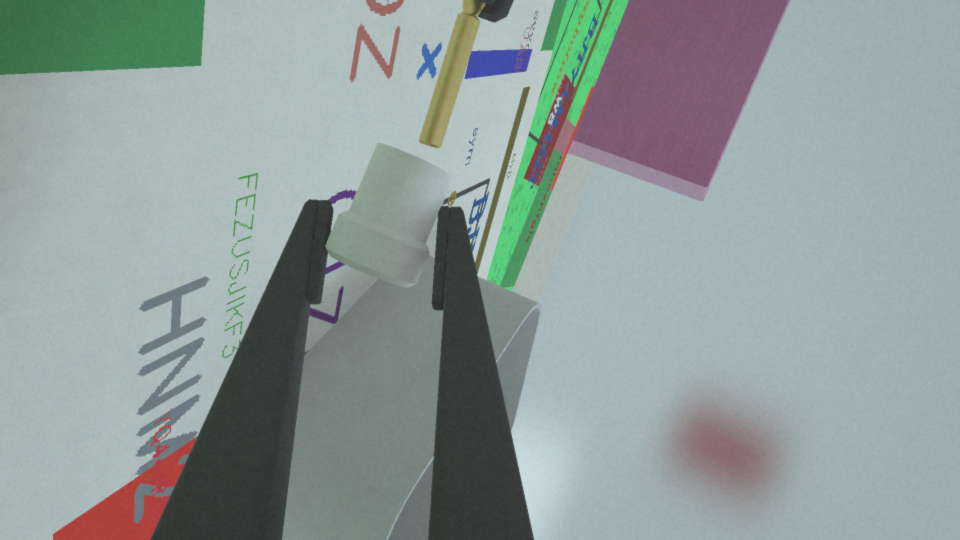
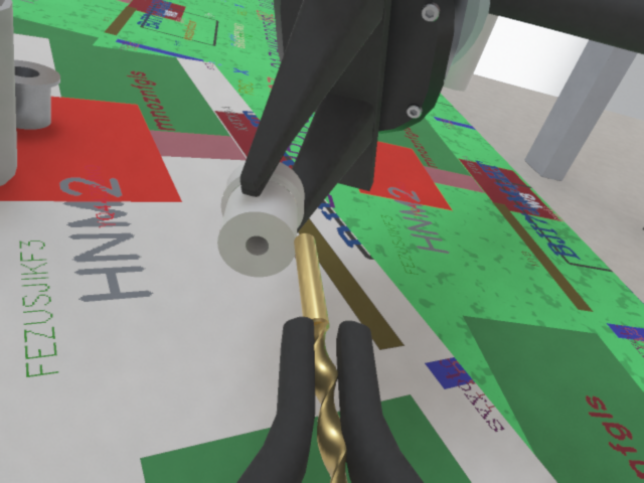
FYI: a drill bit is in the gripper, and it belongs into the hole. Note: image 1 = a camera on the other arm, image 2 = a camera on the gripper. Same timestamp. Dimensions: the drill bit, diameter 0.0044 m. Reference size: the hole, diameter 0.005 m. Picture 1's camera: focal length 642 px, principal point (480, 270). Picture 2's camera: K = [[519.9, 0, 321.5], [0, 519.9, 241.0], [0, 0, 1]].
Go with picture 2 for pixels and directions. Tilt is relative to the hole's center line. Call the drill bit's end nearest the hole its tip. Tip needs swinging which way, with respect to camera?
Away from the camera.
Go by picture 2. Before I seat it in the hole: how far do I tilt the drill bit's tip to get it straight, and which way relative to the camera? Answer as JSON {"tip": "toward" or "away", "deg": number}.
{"tip": "away", "deg": 4}
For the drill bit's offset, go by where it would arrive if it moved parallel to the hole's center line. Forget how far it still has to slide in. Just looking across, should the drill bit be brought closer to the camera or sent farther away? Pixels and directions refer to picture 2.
farther away
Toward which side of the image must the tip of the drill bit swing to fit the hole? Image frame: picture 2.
Right
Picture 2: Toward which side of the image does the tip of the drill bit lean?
Left
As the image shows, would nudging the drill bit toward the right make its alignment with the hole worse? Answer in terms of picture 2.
Yes
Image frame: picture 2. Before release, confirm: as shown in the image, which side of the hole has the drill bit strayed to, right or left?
Right
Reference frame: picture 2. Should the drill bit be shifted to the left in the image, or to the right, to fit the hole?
It should be shifted to the left.
